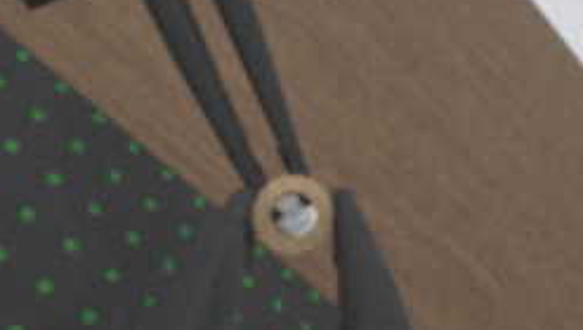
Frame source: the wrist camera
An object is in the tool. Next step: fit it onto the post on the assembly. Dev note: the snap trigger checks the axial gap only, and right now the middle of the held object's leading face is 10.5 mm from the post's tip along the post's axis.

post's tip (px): (285, 200)
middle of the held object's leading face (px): (294, 217)
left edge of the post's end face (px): (274, 200)
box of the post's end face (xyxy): [274, 188, 297, 211]
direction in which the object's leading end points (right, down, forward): [0.00, 0.23, 0.97]
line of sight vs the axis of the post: 7°
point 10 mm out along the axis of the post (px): (283, 196)
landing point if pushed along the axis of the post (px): (295, 219)
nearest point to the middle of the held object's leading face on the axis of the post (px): (283, 196)
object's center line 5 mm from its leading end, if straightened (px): (293, 215)
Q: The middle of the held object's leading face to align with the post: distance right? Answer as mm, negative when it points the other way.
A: -3.1
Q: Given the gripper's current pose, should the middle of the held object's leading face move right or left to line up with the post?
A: left
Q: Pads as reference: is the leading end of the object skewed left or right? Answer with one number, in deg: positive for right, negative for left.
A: 0
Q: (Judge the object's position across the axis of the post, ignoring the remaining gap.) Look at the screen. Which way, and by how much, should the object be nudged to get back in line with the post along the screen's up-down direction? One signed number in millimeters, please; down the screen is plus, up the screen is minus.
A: -6.0 mm
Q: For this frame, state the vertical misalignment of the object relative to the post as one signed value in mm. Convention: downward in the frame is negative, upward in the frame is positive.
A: -6.0 mm
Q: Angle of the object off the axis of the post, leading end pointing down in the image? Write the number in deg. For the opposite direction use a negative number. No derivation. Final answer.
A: 2
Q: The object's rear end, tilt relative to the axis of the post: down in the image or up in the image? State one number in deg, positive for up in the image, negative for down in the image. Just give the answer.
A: 2
